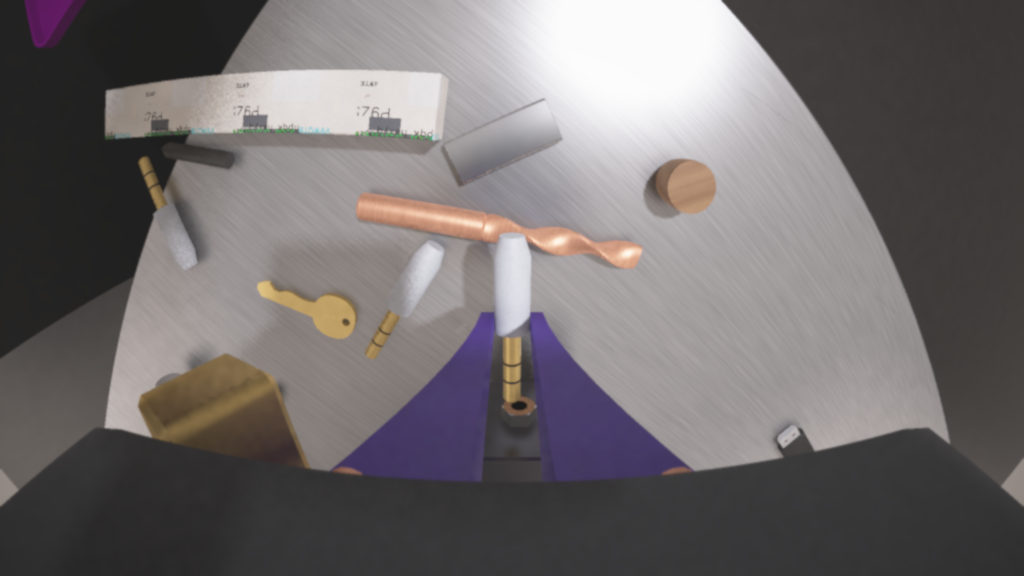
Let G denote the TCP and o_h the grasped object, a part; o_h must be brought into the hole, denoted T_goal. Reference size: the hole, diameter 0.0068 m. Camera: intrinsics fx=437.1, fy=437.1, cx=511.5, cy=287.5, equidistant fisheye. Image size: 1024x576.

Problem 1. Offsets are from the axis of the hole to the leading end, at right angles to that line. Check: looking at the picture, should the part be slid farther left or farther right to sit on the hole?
Farther right
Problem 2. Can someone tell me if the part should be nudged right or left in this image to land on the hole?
It should be nudged right.
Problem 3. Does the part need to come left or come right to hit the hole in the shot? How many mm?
Right, 2.8 mm
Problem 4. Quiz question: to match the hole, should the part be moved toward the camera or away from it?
Away from it
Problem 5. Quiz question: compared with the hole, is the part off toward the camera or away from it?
Toward it
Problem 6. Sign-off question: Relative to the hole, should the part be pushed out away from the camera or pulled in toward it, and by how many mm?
Out away from the camera, 5.3 mm
